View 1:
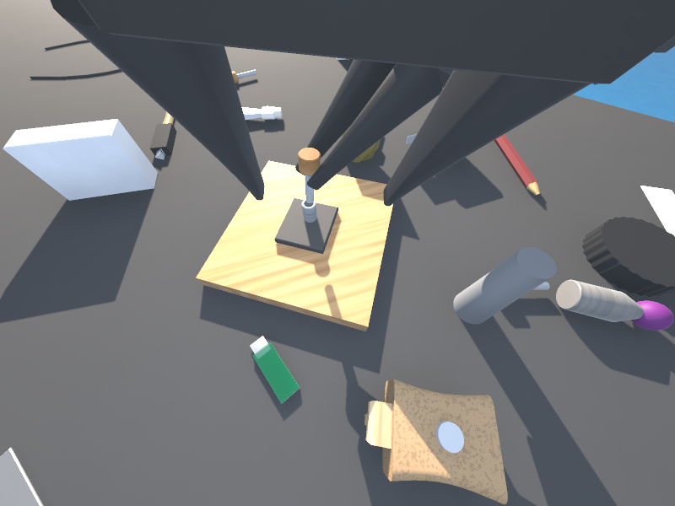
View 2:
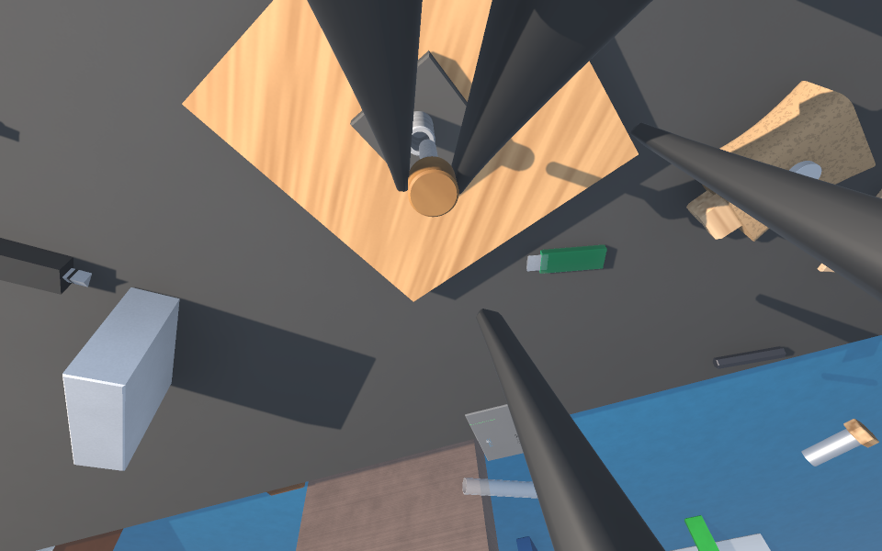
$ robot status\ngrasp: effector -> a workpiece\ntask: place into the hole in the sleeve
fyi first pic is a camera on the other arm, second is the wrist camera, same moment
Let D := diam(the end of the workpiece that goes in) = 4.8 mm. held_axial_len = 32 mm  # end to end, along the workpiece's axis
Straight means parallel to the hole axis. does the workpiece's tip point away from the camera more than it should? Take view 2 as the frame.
yes
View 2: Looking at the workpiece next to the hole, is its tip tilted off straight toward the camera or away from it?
Its tip is tilted off away from the camera.
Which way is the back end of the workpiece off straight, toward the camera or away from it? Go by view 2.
Toward the camera, by 4°.
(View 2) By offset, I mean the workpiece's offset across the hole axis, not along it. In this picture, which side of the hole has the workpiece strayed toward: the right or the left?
It has strayed toward the right.
